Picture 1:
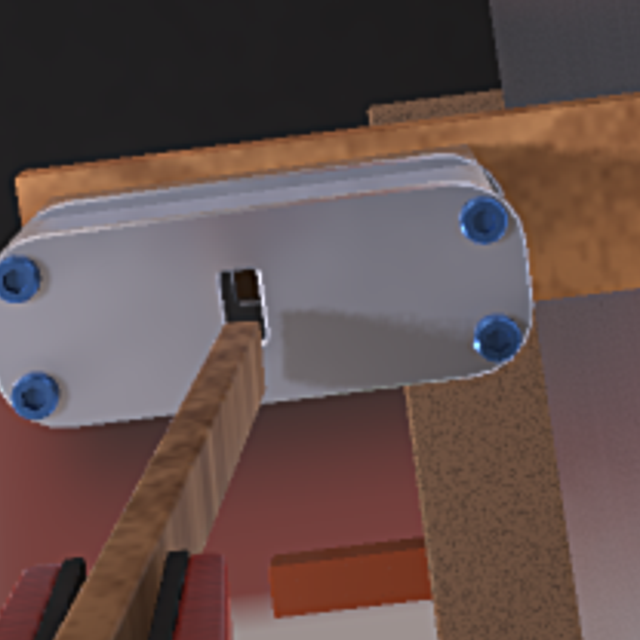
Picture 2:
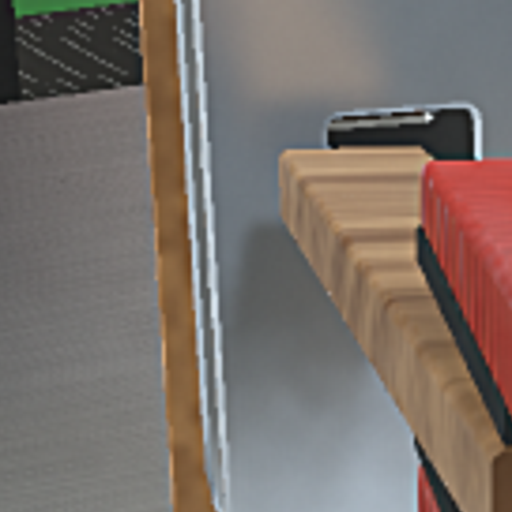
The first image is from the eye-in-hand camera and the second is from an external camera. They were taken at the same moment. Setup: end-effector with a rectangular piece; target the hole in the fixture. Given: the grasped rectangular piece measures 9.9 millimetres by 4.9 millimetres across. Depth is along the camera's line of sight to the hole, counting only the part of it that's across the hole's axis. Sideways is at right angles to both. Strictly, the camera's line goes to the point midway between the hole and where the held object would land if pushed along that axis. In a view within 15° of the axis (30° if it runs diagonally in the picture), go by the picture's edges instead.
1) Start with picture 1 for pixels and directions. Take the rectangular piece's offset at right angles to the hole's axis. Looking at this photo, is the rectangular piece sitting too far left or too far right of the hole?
It's sitting too far right.

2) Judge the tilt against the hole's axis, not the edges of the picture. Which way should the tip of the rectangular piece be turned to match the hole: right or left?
Left

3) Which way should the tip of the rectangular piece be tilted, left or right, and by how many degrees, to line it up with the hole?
Left, 6 degrees

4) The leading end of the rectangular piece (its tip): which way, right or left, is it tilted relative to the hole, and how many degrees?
Right, 6°

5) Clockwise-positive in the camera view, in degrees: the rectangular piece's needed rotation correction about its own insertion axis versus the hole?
-3°

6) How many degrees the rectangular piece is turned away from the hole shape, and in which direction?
3° clockwise

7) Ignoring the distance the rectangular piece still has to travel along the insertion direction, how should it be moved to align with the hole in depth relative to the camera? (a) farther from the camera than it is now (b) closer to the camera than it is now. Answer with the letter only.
b

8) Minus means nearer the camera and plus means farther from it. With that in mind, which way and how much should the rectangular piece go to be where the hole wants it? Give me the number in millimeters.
-4.3 mm

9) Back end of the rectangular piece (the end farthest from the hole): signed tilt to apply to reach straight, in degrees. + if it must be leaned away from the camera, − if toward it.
-2°
